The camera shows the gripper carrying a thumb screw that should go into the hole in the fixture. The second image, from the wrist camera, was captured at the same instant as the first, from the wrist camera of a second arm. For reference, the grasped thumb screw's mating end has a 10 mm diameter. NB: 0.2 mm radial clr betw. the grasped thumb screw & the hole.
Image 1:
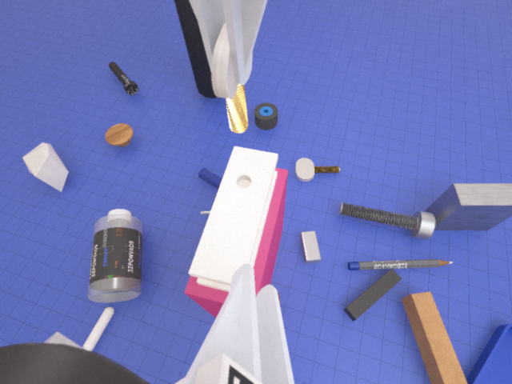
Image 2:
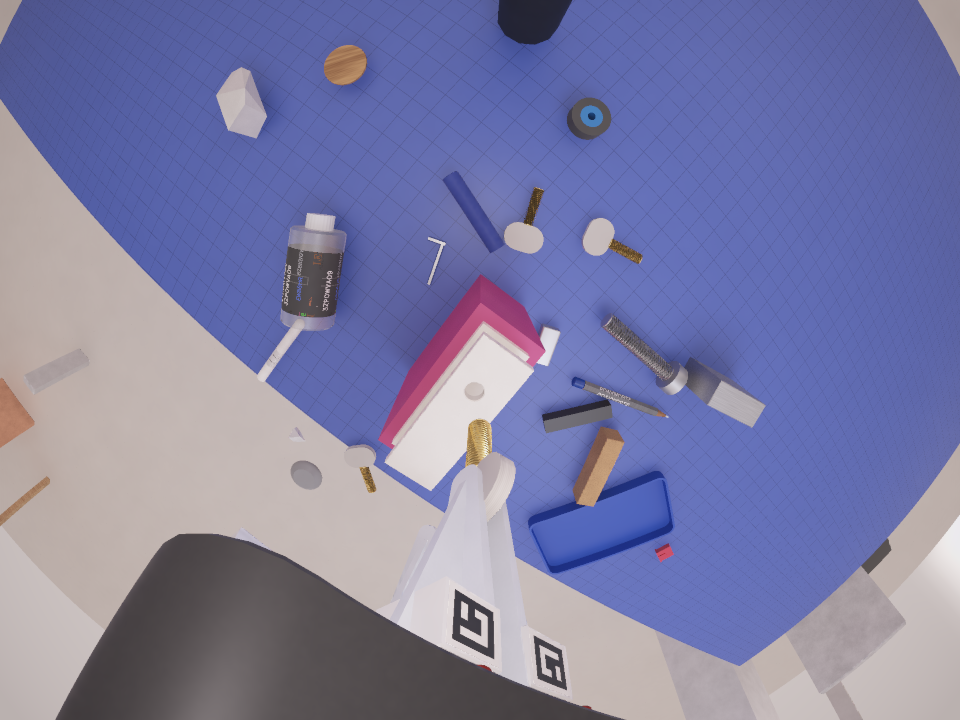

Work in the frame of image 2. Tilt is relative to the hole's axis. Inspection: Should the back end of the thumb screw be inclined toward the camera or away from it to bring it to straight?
The back end should be inclined 4° toward the camera.
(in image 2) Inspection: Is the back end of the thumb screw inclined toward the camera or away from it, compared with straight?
The back end is inclined 4° away from the camera.
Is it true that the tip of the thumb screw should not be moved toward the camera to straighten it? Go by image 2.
Yes
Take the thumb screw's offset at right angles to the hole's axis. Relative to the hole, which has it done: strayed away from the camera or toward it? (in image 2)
toward
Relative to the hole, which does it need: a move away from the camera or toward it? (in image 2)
away
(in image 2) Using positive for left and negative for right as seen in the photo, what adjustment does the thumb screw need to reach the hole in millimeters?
+2.9 mm
